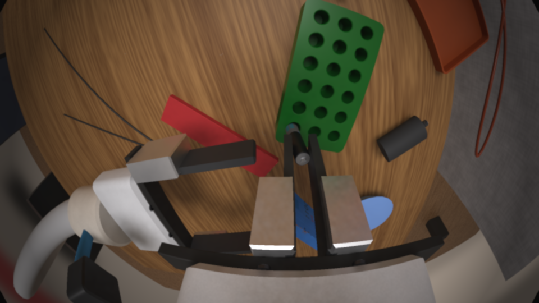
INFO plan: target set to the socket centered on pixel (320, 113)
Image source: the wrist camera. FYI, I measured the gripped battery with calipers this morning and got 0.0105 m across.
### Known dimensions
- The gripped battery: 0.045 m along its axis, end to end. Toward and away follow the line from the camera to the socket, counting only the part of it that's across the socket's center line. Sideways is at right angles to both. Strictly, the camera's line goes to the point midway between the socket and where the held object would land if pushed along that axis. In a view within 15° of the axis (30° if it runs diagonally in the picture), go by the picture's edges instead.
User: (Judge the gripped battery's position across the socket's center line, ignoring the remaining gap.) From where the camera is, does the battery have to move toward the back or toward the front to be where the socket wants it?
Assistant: front

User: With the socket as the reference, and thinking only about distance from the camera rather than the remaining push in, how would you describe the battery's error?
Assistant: Further from the camera than the target

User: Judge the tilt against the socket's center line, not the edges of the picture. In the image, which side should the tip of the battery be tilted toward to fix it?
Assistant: Right

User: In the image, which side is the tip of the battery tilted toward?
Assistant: Left

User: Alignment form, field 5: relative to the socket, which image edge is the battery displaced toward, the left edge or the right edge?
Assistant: Left edge
